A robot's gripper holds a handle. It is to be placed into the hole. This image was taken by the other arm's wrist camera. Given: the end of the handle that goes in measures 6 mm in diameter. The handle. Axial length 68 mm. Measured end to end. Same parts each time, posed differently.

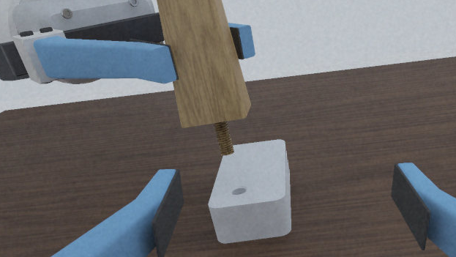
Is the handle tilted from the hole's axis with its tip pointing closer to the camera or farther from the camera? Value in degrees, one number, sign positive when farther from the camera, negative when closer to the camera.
-5

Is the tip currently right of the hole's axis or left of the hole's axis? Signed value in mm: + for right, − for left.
-1.1

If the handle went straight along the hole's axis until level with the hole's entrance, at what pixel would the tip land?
(236, 189)

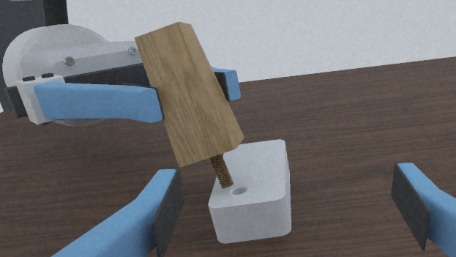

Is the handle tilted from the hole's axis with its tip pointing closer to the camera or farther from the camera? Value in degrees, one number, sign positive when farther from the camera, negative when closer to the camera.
-13

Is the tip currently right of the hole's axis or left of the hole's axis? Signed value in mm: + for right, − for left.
-4.2

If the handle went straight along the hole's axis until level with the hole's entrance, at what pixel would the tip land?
(228, 190)

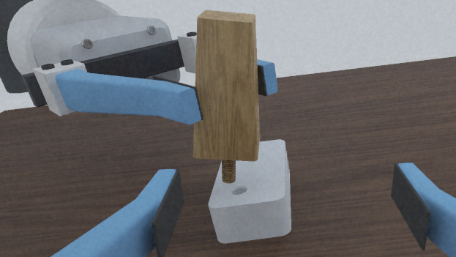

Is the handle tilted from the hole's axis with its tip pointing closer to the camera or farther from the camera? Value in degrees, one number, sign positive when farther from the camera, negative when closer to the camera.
+5

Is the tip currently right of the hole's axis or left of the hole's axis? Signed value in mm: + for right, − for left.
-3.2

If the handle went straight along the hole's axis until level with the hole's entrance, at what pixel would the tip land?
(231, 190)
